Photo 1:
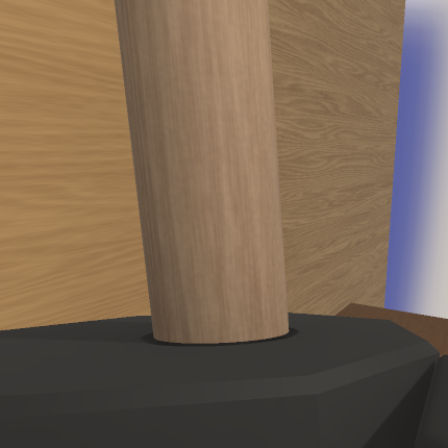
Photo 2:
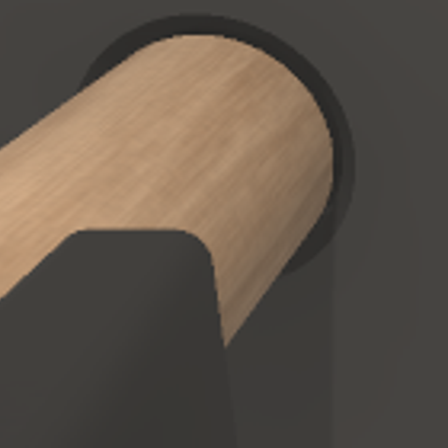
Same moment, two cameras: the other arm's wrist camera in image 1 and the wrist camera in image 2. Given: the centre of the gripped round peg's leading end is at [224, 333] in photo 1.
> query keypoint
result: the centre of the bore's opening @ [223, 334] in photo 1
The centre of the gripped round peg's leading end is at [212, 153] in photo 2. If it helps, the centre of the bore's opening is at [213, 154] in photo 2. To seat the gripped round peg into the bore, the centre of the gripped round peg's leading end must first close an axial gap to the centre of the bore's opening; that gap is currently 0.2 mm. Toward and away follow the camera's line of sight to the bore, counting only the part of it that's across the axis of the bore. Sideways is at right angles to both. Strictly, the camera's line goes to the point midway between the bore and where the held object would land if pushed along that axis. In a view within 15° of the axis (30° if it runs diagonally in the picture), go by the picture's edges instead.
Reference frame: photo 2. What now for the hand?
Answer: It's lined up and straight, so push it straight in.

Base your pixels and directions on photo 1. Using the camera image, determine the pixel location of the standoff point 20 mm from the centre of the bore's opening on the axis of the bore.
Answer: [211, 196]

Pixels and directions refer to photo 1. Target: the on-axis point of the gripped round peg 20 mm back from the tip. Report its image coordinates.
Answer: [211, 195]

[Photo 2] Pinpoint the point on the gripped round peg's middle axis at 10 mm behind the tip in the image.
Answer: [171, 194]

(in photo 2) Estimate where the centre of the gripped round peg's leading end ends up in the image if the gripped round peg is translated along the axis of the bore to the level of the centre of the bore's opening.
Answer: [213, 152]

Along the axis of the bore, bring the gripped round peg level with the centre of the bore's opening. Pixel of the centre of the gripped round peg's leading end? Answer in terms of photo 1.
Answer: [224, 334]
